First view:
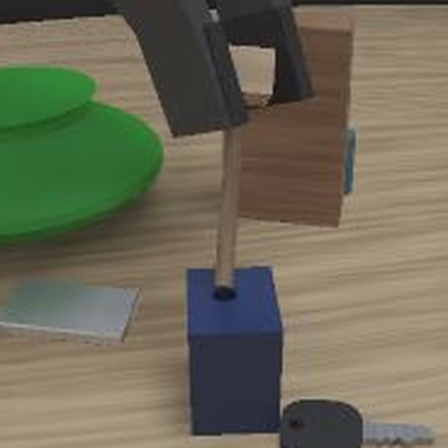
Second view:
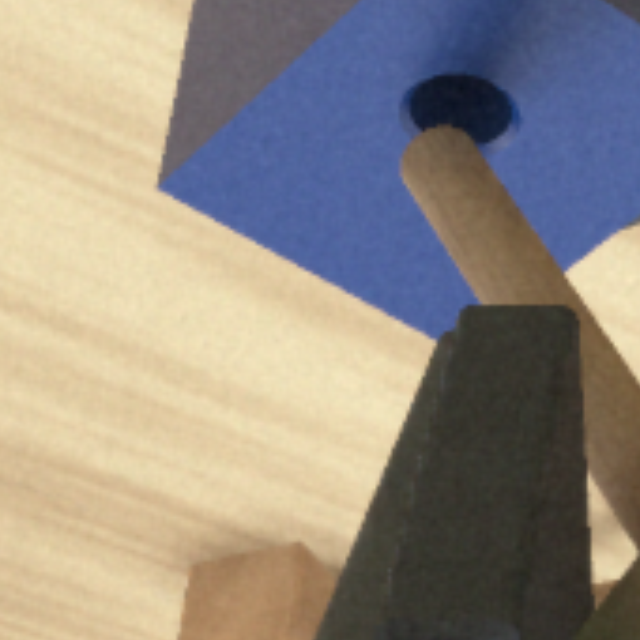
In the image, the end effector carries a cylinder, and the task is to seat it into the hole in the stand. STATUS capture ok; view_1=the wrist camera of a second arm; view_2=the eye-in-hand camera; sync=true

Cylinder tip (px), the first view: x=223, y=285
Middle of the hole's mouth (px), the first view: x=224, y=293
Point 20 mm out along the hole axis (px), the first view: x=224, y=225
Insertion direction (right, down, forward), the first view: [0.00, 0.87, 0.49]
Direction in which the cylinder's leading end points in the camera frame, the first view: [-0.07, 1.00, 0.01]
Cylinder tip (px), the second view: x=439, y=162
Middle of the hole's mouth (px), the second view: x=459, y=116
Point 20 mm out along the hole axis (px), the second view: x=431, y=381
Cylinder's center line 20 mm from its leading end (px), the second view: x=551, y=332
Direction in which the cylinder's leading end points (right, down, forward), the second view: [-0.39, -0.51, 0.76]
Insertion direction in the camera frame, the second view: [0.01, -0.78, 0.62]
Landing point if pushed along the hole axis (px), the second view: x=443, y=122
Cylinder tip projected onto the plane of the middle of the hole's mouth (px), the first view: x=223, y=296

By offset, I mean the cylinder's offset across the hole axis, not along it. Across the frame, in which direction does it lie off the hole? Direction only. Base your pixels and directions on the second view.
left

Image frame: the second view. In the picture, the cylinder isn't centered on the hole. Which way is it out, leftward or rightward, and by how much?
Leftward, 0.9 mm

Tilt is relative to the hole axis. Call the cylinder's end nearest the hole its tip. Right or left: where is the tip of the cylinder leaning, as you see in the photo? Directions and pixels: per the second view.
left

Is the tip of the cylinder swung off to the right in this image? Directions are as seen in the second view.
No.

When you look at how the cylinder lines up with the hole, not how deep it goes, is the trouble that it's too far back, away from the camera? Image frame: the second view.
Yes

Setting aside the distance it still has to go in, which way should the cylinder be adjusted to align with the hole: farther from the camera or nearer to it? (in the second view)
Nearer

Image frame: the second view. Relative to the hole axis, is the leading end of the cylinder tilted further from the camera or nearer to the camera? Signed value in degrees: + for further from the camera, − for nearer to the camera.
21.3

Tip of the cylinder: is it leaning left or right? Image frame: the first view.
Left.

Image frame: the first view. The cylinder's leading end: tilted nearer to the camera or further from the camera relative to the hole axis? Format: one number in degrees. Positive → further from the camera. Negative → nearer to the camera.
-28.5
